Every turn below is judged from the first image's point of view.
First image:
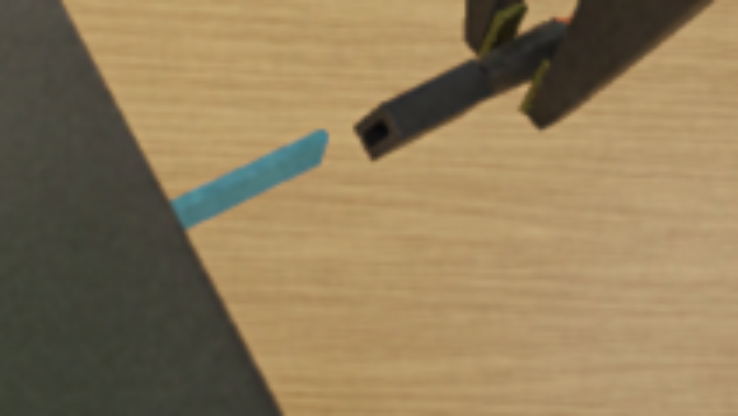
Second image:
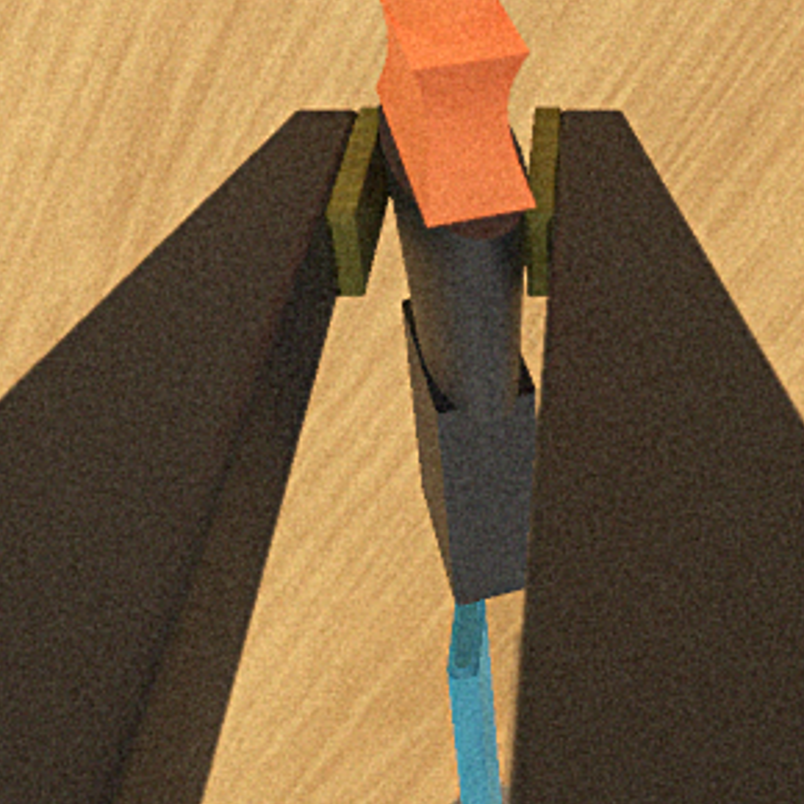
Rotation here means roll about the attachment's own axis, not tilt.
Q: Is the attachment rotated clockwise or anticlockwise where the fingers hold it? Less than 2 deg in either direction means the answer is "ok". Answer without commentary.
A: clockwise
